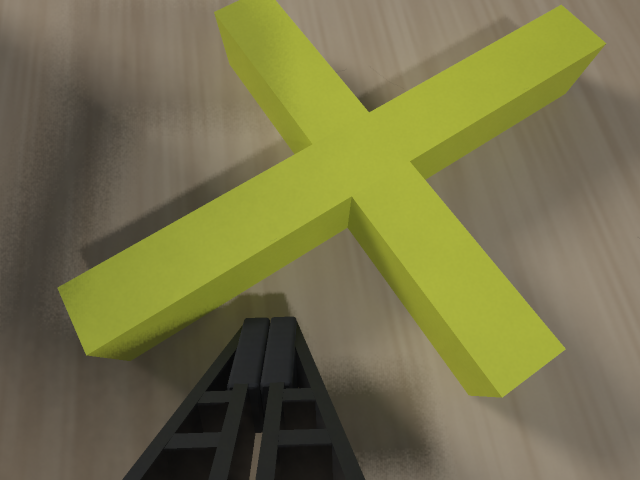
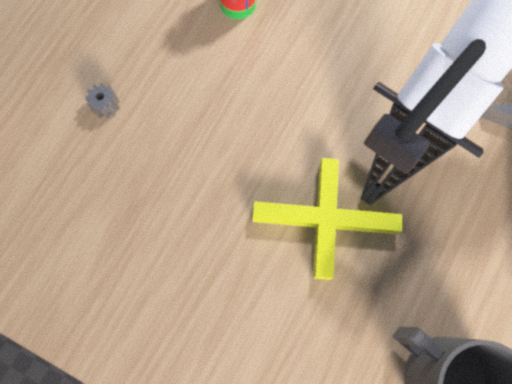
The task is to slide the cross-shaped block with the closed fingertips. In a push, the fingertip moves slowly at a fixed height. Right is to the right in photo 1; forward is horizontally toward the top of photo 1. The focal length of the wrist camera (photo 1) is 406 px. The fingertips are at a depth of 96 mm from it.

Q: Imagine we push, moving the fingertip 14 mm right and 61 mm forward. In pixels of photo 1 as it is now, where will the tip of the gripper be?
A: [329, 122]

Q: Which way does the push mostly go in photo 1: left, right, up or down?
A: up

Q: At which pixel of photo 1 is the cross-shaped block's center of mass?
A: [357, 173]

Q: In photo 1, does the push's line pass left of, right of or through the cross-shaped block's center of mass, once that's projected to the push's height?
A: Left of it

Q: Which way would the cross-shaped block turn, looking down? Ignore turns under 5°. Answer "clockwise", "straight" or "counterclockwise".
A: clockwise
